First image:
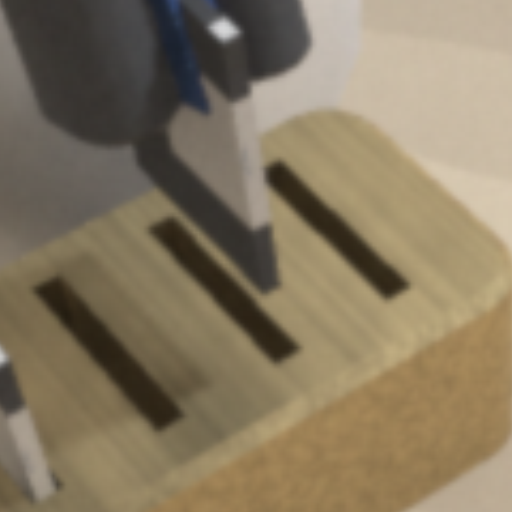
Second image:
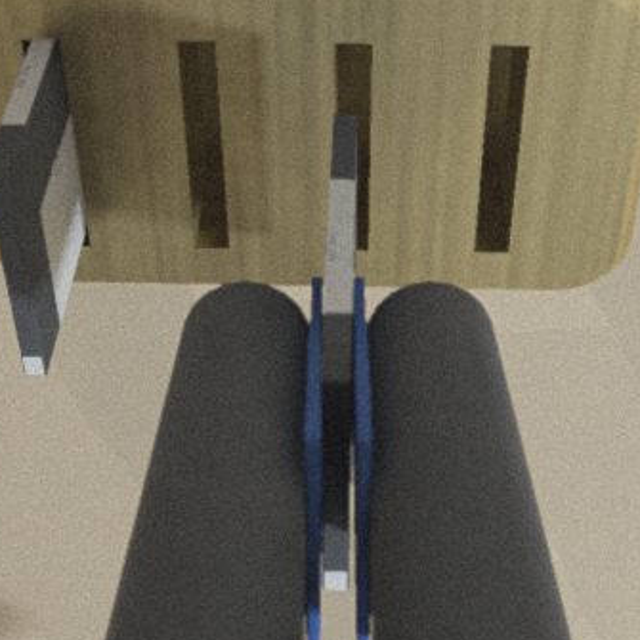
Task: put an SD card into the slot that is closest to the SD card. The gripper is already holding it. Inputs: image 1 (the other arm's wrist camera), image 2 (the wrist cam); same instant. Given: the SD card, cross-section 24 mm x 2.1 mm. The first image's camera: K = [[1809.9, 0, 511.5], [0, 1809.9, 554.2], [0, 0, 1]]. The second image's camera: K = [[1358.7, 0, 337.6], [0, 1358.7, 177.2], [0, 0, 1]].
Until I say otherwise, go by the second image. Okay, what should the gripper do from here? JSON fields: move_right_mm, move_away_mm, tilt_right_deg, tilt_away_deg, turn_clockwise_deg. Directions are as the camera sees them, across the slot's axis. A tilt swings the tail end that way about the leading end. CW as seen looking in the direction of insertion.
{"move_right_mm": 0.5, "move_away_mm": -0.3, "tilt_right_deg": 0, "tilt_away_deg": 0, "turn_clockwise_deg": 0}
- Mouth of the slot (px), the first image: (222, 287)
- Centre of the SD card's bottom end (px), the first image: (207, 226)
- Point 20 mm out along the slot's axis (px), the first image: (196, 148)
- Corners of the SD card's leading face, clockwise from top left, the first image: (137, 168), (154, 159), (281, 288), (264, 297)
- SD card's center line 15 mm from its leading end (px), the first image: (186, 115)
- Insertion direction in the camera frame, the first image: [0.00, 0.57, 0.82]
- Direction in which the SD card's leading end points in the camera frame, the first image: [0.00, 0.57, 0.82]
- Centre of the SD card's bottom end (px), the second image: (345, 218)
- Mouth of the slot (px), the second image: (352, 153)
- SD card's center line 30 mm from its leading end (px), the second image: (336, 473)
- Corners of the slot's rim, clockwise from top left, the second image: (333, 43), (372, 43), (368, 250), (334, 250)
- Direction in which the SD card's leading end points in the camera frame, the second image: [0.03, -0.62, 0.79]
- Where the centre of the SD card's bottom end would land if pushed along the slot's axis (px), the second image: (347, 154)
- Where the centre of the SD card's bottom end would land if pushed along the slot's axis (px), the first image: (219, 291)
